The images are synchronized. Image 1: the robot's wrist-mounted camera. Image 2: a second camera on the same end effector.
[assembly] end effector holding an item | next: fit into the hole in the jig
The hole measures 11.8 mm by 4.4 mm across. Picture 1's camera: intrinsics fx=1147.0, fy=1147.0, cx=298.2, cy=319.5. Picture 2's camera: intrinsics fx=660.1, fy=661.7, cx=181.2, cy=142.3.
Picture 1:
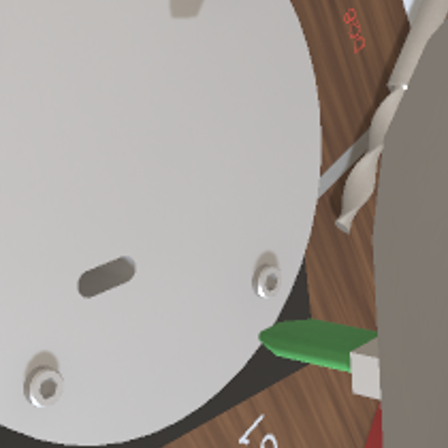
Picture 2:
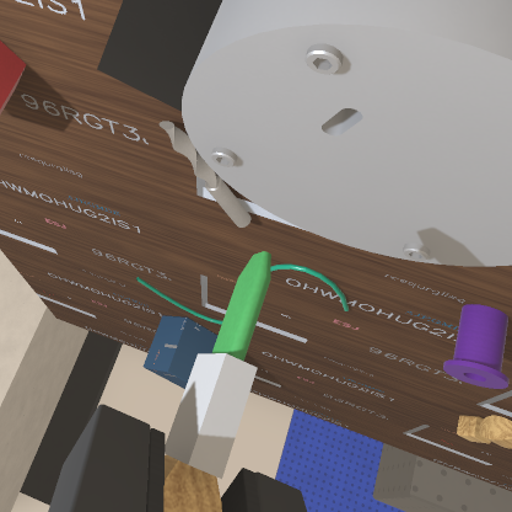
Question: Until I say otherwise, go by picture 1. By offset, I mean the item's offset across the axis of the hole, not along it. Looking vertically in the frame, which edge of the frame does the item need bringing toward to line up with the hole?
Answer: The top edge
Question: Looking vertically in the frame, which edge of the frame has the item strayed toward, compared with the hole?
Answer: The bottom edge
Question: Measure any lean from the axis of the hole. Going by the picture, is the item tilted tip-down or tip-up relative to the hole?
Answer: tip-down
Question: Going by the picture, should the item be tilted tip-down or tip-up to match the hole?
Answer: tip-up
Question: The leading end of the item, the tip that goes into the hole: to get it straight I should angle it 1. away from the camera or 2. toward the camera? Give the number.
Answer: 1
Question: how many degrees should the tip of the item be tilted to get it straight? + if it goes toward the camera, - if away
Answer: -2.4°
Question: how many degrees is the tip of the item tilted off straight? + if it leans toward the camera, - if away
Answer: +2.4°
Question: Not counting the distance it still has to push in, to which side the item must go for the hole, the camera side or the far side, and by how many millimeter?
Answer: To the camera side, 7 mm.
